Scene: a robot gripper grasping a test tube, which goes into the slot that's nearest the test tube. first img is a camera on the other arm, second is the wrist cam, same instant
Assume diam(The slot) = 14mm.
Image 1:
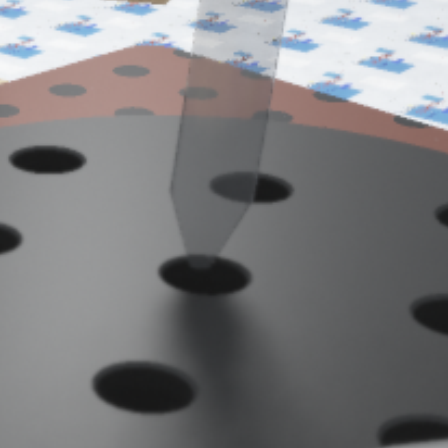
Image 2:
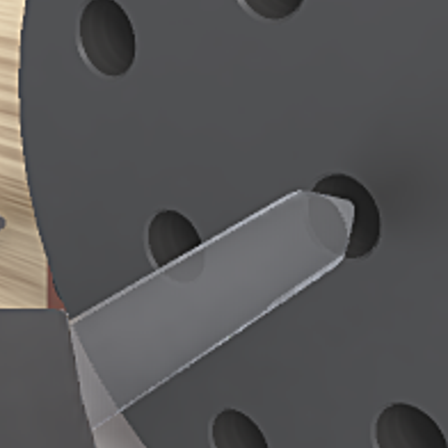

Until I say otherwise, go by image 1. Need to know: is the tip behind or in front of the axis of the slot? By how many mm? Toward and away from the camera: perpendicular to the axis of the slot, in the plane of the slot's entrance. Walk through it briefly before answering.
Image 1: tip at (199, 266), slot at (204, 274)
Image 2: tip at (345, 209), slot at (340, 218)
Let g be the gap along the axis, d the offset away from image 1's camera, and s the offset to the right in image 1
s ≈ -1.0 mm
In image 1 it looks 1.3 mm out along the axis: 0.9 g + 0.43 d = 1.3
In image 2 it looks -1.2 mm out along the axis: 0.68 g - 0.73 d + 0.05 s = -1.2
Solving: g = 0.5 mm, d = 2.0 mm
=> behind, 2.0 mm
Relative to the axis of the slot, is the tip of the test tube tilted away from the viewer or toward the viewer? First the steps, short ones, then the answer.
If it were straight, the test tube would be seen about 65° from end-on
It's seen about 75° from end-on
Its tail end leans 75 - 65 = 10° away from the viewer, so its tip points toward the viewer
=> toward
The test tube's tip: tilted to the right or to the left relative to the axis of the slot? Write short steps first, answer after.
Tip at (199, 266)
30 mm back along its center line: (229, 84)
If it were straight, that would be at (221, 91)
The difference has a component of 6.7 px to the right
At about 6.55 px/mm, that's 6.7 / 6.55 = 1.0 mm
Its tail end leans asin(1.0 / 30) = 2° that way, so its tip points to the left
=> left
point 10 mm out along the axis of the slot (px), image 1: (212, 218)
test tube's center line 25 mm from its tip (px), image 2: (264, 259)
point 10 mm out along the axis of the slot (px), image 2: (300, 239)
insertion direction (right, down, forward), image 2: [0.77, -0.40, 0.49]
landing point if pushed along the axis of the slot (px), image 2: (346, 208)
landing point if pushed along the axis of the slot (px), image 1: (199, 268)
